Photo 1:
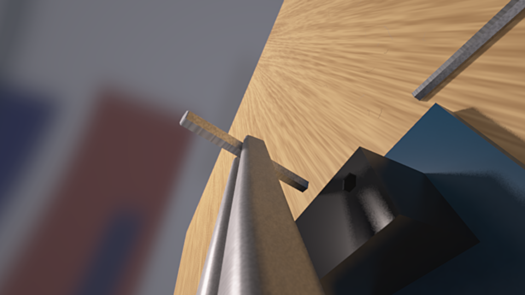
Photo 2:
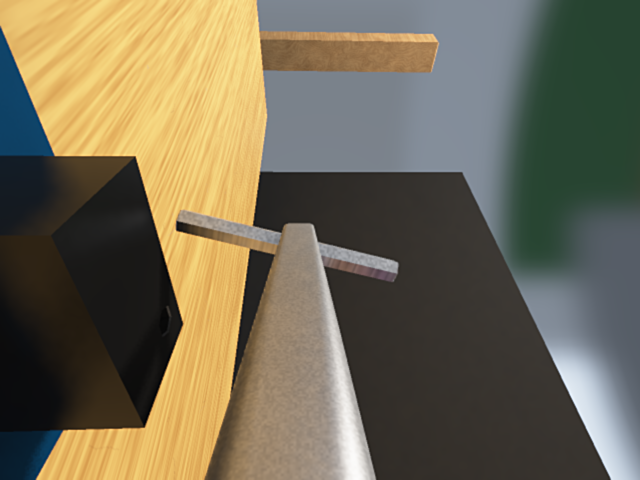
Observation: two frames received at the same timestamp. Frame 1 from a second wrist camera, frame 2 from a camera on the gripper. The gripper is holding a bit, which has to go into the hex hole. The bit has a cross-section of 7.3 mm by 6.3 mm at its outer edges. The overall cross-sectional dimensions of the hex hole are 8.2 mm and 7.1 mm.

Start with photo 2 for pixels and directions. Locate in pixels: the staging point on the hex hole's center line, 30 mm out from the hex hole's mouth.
(270, 319)

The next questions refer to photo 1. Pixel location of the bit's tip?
(304, 186)

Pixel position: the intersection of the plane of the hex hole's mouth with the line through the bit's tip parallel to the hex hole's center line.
(310, 188)

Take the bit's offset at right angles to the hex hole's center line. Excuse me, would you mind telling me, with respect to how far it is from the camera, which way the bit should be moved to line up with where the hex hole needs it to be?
Nearer the camera

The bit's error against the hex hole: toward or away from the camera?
Away

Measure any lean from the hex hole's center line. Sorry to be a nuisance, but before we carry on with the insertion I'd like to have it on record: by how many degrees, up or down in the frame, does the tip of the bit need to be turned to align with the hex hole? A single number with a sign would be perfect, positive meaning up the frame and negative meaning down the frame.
+9°

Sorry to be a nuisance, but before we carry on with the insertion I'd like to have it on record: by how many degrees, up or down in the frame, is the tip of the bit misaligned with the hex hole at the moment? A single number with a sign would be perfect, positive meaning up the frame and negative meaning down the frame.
-9°

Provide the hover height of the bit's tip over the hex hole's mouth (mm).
3.5

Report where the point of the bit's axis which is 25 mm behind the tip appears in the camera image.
(267, 164)

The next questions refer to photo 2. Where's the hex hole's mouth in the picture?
(165, 320)

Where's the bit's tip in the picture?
(179, 219)

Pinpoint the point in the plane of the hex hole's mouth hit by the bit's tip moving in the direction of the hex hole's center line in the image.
(166, 219)

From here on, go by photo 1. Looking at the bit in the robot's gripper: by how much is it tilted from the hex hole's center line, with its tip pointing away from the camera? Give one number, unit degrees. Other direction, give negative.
12

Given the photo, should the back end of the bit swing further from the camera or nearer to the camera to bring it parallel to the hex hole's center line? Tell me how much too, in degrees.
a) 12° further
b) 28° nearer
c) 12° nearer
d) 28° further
a

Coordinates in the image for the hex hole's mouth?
(349, 182)

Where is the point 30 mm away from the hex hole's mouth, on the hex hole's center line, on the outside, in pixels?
(283, 159)

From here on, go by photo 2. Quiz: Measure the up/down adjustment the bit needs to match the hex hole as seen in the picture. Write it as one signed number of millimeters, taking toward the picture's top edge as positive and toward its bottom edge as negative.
-29.2 mm

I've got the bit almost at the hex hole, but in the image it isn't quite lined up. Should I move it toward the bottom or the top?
bottom

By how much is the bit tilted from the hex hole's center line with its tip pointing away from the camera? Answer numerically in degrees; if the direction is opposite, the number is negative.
-6

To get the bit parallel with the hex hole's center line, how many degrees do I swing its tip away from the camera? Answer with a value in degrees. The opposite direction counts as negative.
6
